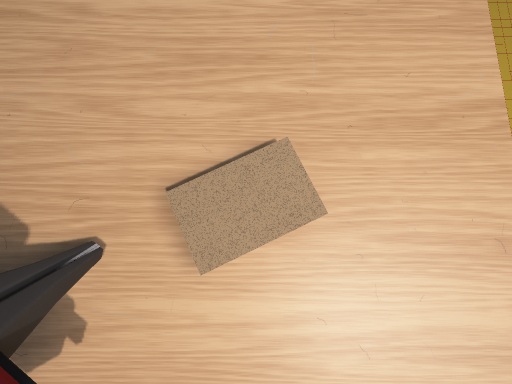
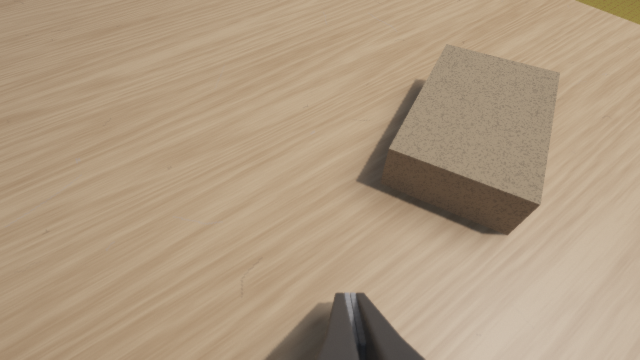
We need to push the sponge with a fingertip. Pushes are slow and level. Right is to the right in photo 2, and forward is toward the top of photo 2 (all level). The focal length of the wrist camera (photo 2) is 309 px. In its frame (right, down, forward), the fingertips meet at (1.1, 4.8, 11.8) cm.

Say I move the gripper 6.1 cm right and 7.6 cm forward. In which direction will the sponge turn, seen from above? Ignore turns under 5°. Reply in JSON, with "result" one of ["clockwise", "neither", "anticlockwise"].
{"result": "neither"}

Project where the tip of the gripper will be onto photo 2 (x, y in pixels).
(457, 152)

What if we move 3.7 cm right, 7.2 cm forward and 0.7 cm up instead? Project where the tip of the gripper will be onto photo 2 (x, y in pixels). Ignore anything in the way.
(415, 150)

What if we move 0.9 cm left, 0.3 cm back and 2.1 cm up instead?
(326, 296)
